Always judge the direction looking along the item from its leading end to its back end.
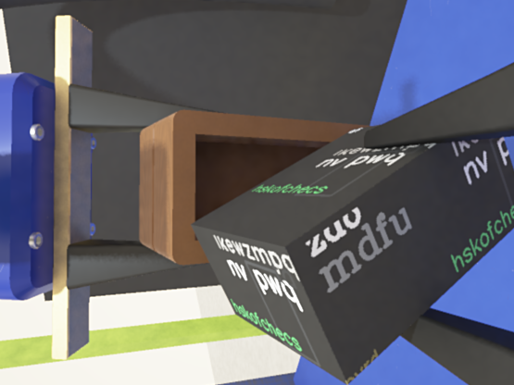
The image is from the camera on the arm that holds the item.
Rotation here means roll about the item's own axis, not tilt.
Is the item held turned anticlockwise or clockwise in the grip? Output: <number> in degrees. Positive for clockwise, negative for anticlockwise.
27
